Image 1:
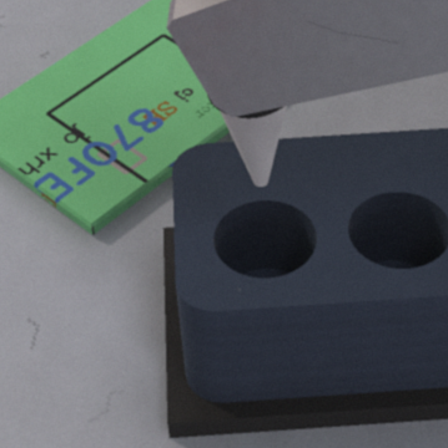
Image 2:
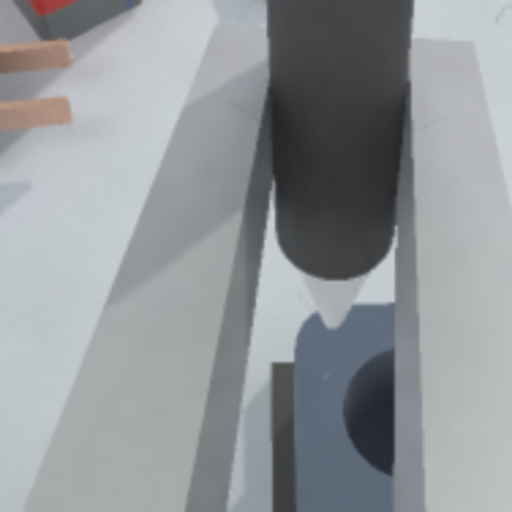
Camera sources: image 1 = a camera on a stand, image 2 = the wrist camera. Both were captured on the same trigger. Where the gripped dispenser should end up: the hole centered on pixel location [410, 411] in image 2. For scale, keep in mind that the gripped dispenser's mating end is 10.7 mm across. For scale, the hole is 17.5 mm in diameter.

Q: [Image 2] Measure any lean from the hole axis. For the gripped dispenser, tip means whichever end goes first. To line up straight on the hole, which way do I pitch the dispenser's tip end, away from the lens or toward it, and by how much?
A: Away from the lens, 2.5°
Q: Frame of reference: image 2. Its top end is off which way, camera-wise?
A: Away from the camera.
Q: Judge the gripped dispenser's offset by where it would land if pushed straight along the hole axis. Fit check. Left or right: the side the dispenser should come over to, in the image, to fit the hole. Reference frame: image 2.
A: Right
